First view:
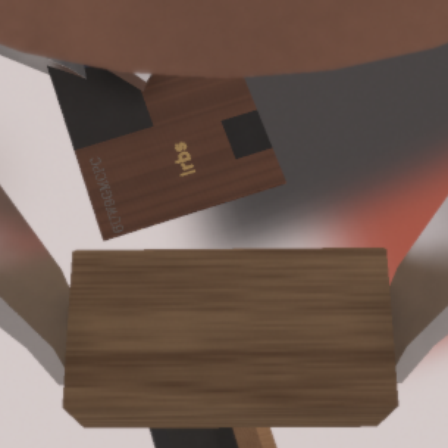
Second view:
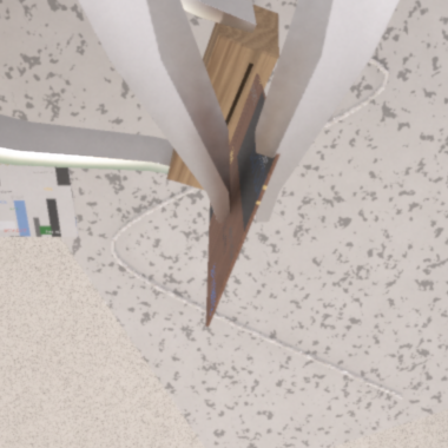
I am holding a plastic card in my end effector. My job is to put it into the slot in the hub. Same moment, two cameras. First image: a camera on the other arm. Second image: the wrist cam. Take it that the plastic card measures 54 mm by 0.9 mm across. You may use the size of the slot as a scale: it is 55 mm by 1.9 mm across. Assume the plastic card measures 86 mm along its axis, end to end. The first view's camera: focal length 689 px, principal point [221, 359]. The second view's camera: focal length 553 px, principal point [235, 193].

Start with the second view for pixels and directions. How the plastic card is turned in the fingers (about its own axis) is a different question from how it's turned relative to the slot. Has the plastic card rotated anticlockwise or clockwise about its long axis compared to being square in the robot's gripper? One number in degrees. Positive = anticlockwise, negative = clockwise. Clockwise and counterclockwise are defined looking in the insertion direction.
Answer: -21
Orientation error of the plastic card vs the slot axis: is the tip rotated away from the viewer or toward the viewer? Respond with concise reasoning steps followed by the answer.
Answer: If it were straight, the plastic card would be seen about 36° from end-on
It's seen about 18° from end-on
Its tail end leans 36 - 18 = 18° toward the viewer, so its tip points away from the viewer
=> away
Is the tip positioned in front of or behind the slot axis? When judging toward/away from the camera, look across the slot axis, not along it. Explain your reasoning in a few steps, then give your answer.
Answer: The second view: tip at [233, 138], slot at [228, 117]
The first view: tip at [195, 211], slot at [210, 273]
Let g be the gap along the axis, d the offset away from the second view's camera, and s the offset to the right in the second view
s ≈ 2.6 mm
In the second view it looks 7.8 mm out along the axis: 0.56 g + 0.83 d - 0.01 s = 7.8
In the first view it looks 17.0 mm out along the axis: 0.92 g - 0.09 d - 0.39 s = 17.0
Solving: g = 19.2 mm, d = -3.5 mm
=> in front
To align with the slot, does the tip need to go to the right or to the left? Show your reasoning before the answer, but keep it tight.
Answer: Tip at [233, 138], slot at [228, 117]
Gap along the axis ≈ 19.4 mm
Pushed straight in, it lands at [235, 111]
Its miss has a component of 6.2 px to the right
Scale that way ≈ 2.37 px/mm
Offset = 6.2 / 2.37 = 2.6 mm
=> left
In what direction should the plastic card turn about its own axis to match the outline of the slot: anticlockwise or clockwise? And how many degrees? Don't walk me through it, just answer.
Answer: 0°
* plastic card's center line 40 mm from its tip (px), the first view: [152, 93]
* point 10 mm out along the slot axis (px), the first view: [210, 239]
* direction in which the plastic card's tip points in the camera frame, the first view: [0.32, 0.91, -0.24]
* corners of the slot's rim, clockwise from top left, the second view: [248, 63], [253, 65], [211, 164], [207, 163]
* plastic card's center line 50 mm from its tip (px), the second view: [237, 187]
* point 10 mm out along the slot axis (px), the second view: [227, 131]
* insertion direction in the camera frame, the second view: [0.05, -0.67, 0.74]
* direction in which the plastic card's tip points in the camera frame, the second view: [-0.03, -0.40, 0.92]
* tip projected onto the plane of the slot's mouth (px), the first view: [195, 275]
